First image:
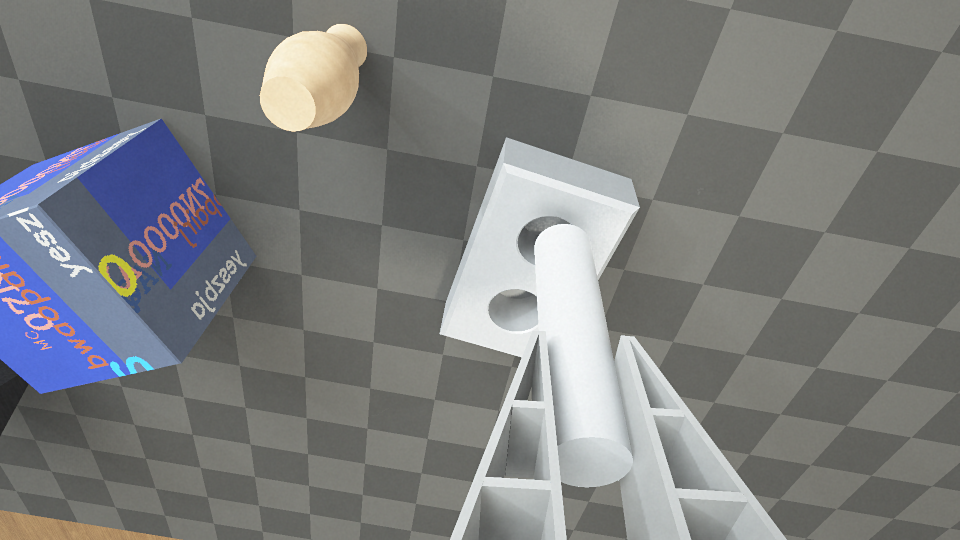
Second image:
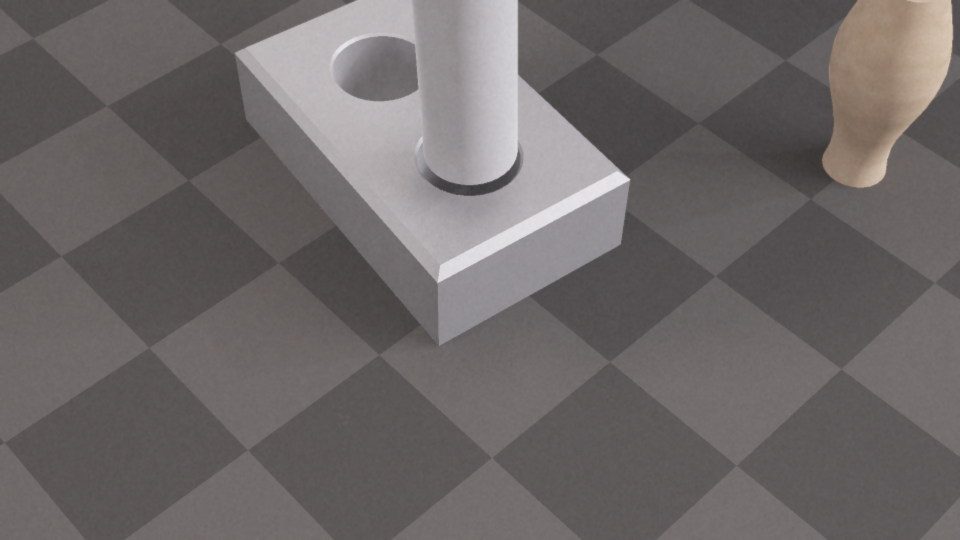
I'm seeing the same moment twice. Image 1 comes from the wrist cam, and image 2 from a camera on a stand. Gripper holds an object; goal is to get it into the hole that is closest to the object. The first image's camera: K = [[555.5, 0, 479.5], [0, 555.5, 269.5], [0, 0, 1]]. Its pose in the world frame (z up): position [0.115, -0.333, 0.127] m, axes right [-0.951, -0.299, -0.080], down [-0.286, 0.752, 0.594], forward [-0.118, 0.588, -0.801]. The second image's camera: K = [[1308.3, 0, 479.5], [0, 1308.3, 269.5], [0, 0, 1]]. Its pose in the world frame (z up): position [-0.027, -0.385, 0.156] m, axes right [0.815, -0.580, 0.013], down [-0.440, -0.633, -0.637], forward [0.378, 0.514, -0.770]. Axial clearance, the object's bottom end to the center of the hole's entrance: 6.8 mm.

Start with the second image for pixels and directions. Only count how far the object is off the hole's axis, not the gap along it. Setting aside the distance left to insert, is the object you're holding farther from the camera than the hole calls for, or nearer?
Nearer
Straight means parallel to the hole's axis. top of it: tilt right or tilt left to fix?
right
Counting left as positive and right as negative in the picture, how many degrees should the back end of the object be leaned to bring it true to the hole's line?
-1.9°
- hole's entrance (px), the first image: [548, 243]
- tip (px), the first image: [562, 247]
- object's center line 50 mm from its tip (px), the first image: [577, 368]
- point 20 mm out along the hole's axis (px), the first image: [549, 281]
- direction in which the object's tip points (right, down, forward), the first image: [0.05, -0.61, 0.79]
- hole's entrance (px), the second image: [468, 155]
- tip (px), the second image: [470, 150]
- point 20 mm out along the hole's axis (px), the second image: [469, 77]
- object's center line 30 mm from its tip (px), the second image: [465, 25]
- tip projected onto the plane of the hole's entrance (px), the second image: [470, 175]
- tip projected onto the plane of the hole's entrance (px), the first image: [561, 235]
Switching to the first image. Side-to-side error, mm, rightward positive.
4.4 mm
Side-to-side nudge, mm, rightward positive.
-4.4 mm
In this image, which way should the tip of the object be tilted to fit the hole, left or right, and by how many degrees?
Right, 1.8 degrees
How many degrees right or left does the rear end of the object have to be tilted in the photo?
1.8° left.
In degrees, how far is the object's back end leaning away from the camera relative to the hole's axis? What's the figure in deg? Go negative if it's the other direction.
1.2
